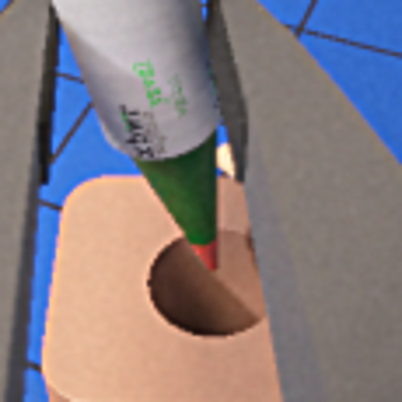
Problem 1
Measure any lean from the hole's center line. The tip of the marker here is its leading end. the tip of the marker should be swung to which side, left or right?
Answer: left
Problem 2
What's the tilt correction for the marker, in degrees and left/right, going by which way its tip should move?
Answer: 11° left
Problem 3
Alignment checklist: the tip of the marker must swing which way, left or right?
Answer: left
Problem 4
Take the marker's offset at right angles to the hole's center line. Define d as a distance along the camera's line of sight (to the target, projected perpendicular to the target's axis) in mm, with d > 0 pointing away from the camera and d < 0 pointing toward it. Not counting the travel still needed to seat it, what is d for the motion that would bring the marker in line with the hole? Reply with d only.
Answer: -1.6
